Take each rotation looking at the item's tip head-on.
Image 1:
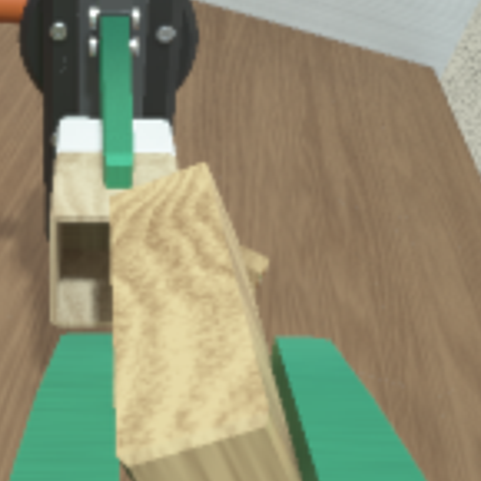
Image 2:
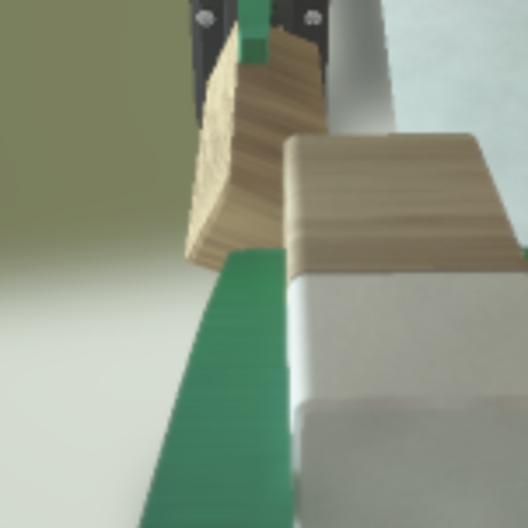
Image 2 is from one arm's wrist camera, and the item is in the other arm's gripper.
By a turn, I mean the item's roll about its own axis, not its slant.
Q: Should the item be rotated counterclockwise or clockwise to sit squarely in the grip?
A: counterclockwise
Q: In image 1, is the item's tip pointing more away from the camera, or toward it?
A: away
